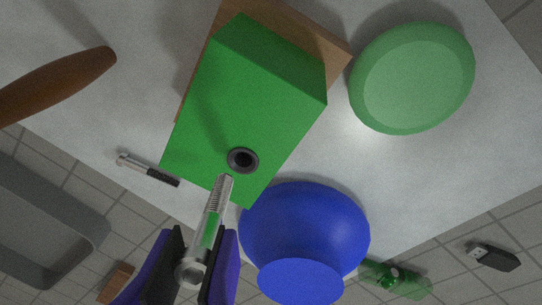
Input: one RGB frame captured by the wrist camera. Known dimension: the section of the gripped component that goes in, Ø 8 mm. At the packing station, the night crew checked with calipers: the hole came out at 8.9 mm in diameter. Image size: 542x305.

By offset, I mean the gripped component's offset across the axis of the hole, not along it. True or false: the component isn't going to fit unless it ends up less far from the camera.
True

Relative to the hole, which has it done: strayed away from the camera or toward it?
away

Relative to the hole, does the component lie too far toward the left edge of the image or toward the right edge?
It lies too far toward the left edge.

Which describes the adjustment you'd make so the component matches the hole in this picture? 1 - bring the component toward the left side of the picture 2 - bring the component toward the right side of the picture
2

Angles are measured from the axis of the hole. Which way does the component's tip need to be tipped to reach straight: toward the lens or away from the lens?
Toward the lens, by 11°.

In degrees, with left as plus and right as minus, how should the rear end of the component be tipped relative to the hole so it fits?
+2°

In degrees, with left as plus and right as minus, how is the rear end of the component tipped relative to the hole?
-2°

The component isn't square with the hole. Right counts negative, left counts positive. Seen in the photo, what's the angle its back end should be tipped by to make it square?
2°
